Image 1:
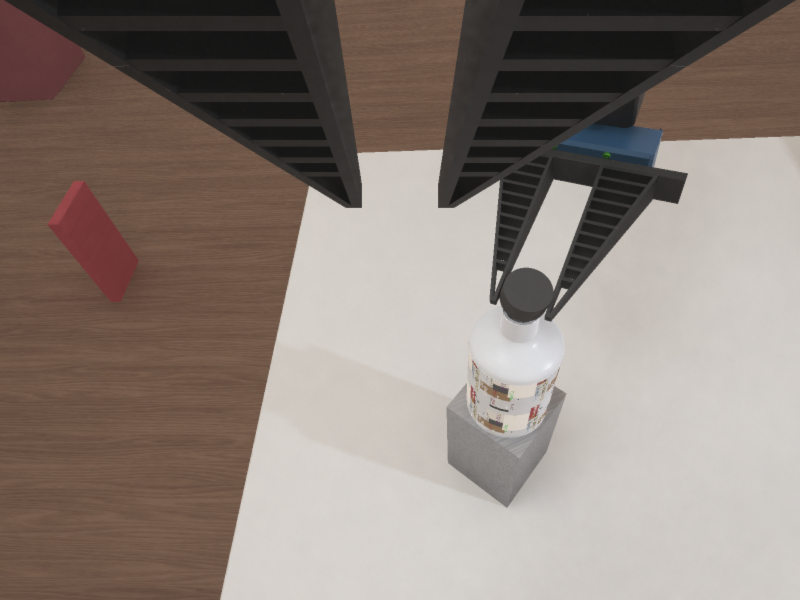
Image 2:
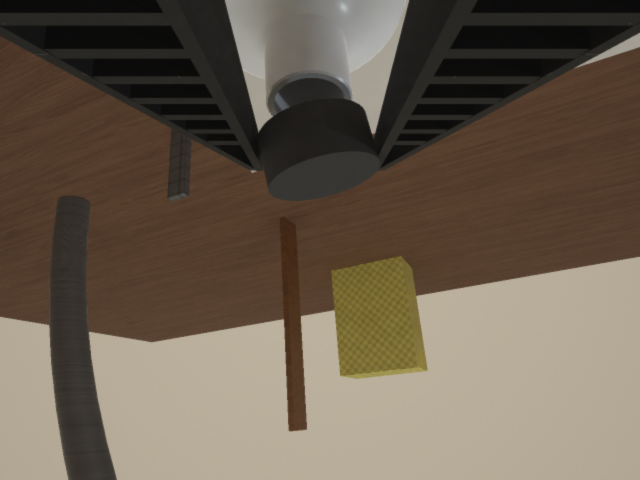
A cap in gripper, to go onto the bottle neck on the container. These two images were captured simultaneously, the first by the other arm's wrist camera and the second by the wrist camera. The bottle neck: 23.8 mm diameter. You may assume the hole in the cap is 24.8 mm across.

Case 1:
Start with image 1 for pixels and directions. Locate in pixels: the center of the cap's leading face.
(523, 299)
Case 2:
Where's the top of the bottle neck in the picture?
(521, 310)
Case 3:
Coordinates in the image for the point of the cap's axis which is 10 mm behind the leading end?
(526, 292)
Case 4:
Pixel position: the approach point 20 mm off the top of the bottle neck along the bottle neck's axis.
(524, 290)
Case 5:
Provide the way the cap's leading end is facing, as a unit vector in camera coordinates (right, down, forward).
[0.00, 0.43, 0.90]
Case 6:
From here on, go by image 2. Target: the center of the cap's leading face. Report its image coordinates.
(311, 129)
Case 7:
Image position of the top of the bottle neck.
(309, 103)
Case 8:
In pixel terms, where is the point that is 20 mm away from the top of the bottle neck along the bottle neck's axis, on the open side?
(314, 166)
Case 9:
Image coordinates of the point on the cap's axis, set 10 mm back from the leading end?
(320, 164)
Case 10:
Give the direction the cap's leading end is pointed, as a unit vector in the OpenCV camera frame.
[-0.23, -0.95, 0.22]
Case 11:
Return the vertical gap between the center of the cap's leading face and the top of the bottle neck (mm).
9.4 mm
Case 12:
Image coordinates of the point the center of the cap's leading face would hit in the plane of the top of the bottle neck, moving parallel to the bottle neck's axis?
(309, 100)
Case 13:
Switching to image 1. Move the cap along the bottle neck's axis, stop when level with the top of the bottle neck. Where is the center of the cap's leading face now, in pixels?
(522, 308)
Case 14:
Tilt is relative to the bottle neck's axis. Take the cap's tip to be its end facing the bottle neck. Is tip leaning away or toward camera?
away
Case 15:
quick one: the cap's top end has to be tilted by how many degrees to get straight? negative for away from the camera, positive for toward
-11°
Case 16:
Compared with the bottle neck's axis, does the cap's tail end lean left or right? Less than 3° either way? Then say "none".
Right
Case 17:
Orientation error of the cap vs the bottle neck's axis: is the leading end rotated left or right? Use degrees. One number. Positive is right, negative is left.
-7
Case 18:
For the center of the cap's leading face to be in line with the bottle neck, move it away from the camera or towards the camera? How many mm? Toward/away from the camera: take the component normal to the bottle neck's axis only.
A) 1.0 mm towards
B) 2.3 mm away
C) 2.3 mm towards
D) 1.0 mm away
A
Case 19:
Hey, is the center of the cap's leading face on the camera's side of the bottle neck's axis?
No
